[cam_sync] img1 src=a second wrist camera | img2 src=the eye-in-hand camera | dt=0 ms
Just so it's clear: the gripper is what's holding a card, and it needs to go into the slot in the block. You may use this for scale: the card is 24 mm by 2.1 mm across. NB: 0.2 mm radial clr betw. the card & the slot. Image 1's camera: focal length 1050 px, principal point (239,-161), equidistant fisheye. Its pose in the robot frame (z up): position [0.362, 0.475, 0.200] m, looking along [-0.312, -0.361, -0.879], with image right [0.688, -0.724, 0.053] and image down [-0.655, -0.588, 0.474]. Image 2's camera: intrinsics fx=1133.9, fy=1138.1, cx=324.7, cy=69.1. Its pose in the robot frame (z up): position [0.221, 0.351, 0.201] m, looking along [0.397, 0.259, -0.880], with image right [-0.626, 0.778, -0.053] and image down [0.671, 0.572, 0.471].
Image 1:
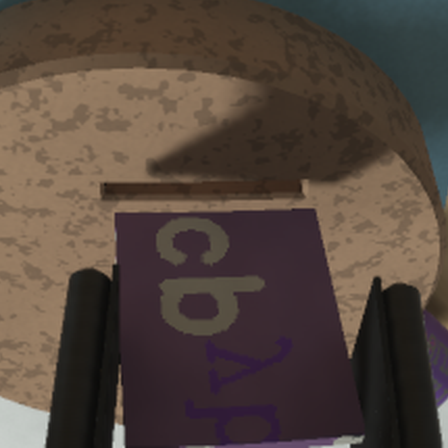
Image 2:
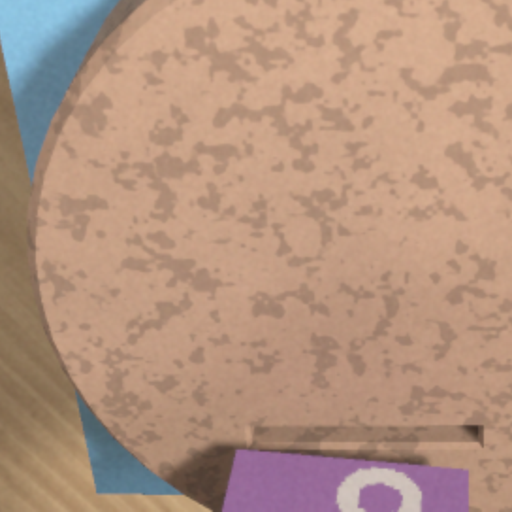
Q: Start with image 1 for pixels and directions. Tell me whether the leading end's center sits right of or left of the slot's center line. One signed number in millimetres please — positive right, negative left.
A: +1
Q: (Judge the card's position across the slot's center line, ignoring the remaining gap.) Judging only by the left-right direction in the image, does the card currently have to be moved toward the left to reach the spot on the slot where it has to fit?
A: Yes
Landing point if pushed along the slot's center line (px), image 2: (352,436)
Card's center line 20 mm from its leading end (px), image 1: (233,352)
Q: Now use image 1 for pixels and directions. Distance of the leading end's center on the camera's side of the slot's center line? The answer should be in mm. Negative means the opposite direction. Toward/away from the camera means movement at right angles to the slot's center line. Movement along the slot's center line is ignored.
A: 0
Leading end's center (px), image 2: (351,465)
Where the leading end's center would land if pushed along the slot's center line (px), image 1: (214,192)
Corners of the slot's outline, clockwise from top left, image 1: (104,185), (304,182), (303,195), (105,198)
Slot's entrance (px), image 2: (364,437)
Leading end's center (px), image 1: (215,216)
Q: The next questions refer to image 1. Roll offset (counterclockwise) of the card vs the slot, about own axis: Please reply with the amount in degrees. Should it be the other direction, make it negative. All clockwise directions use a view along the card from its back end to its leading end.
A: -3.2
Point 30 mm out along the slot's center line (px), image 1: (213,399)
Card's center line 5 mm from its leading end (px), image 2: (347,504)
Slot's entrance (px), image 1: (204,191)
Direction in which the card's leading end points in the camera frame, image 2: [0.11, -0.47, 0.88]
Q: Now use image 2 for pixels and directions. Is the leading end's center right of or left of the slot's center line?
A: Left
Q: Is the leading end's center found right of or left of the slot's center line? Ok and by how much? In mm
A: 1 mm left
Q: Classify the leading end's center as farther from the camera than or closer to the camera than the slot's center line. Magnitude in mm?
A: 0 mm
